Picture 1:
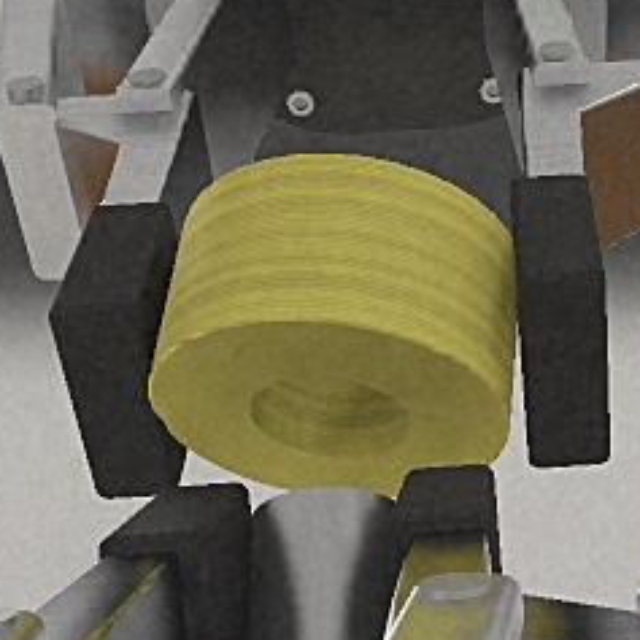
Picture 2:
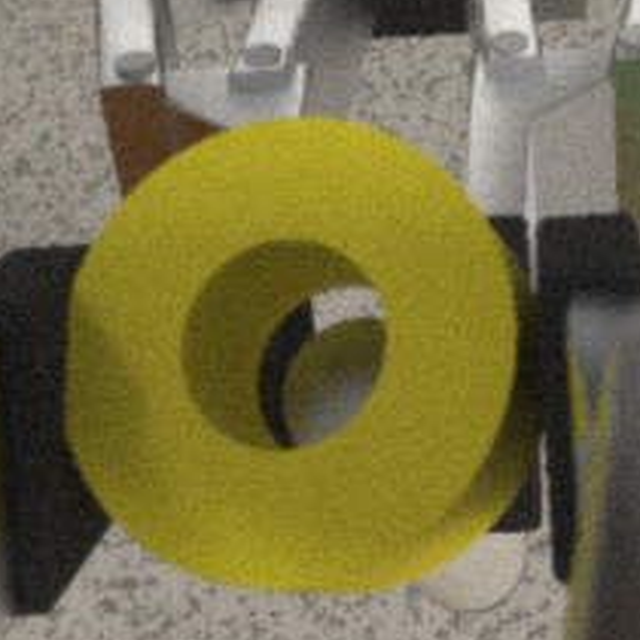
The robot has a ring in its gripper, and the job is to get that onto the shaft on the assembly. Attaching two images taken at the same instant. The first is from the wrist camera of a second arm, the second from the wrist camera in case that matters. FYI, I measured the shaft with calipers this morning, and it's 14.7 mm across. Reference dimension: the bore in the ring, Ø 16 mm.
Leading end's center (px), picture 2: (346, 379)
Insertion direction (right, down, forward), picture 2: [0.04, 0.37, 0.93]
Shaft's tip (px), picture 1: (329, 520)
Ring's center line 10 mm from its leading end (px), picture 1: (343, 334)
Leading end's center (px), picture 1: (330, 419)
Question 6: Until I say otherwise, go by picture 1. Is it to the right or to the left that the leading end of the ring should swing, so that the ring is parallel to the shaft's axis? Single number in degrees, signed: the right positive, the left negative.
+7
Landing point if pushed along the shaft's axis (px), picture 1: (330, 523)
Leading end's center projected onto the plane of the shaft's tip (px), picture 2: (362, 401)
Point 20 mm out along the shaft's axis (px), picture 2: (331, 351)
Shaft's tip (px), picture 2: (362, 395)
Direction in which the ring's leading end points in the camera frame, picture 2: [0.16, 0.32, 0.93]
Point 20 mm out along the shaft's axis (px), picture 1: (330, 339)
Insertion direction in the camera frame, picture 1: [0.07, 0.86, -0.50]
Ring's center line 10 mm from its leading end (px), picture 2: (315, 361)
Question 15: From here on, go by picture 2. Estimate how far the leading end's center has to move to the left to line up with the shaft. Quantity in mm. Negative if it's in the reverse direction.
+0.1
